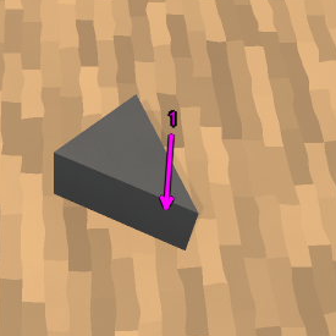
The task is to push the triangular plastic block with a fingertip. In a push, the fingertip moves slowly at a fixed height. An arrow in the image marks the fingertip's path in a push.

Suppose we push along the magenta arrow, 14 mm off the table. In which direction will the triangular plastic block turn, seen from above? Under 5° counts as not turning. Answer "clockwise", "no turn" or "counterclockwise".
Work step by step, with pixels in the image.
The push goes from (171, 135) to (166, 207).
In the image, it goes mostly down.
The center of mass is at (125, 172).
The push's line passes right of the center of mass.
Pushing down, right of the center of mass, turns it clockwise.
Answer: clockwise
